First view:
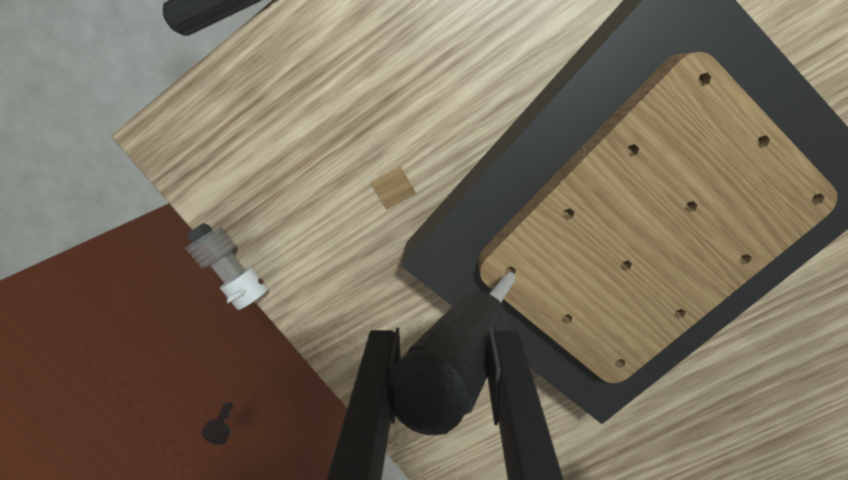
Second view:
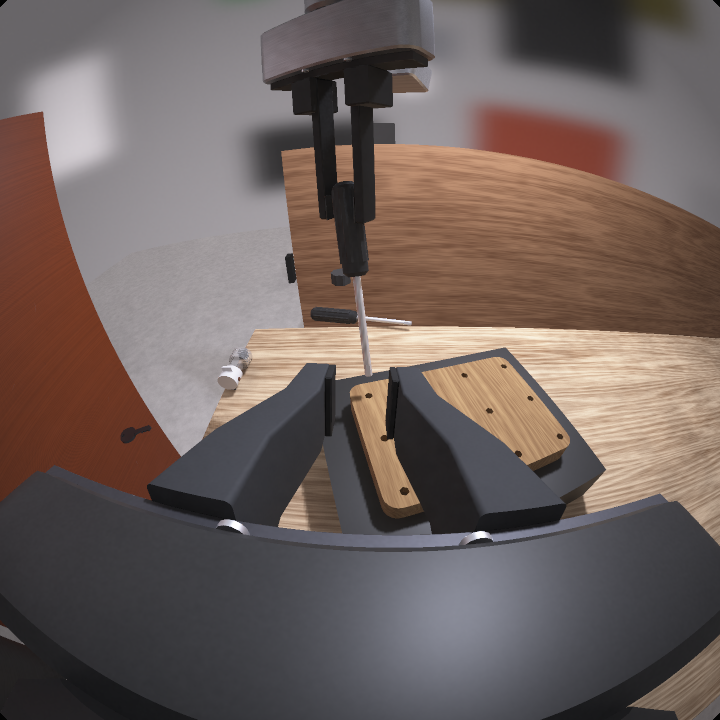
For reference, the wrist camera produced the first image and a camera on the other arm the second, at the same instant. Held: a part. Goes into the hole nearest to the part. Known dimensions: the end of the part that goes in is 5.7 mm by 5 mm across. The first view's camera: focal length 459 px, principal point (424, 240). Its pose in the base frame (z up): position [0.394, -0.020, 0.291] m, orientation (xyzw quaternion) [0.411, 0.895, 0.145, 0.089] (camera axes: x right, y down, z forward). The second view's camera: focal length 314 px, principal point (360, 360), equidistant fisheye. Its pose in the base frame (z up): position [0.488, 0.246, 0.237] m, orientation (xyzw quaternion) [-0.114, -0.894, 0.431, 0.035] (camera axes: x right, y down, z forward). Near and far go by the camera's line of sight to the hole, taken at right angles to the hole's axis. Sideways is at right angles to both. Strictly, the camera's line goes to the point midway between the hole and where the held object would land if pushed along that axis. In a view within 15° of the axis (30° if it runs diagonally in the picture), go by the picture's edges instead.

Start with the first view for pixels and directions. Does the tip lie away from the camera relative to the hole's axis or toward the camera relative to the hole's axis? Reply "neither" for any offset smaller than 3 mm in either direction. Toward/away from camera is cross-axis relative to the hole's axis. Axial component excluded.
toward
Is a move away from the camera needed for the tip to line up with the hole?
yes
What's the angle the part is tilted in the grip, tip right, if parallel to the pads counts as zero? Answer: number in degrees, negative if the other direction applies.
15
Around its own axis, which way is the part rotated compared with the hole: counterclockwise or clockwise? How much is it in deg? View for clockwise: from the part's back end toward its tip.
counterclockwise, 23°
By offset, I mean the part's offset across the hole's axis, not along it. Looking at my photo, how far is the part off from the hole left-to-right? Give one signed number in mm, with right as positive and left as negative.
-0.9 mm
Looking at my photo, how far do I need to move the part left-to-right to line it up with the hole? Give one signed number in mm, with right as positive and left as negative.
+0.9 mm
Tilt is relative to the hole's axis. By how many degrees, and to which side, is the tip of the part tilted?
10° to the right
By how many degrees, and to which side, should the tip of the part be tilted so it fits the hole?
10° to the left
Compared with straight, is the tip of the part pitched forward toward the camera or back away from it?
The tip is pitched back away from the camera.
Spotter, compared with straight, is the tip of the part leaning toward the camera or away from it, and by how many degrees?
Away from the camera, 18°
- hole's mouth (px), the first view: (510, 271)
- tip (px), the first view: (510, 277)
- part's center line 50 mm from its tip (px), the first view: (494, 299)
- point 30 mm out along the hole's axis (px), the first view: (518, 296)
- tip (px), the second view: (368, 375)
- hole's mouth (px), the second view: (368, 395)
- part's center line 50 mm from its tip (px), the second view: (360, 312)
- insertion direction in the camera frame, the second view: [0.04, 0.78, 0.63]
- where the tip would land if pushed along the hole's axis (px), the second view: (369, 391)
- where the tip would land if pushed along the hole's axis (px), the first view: (506, 264)
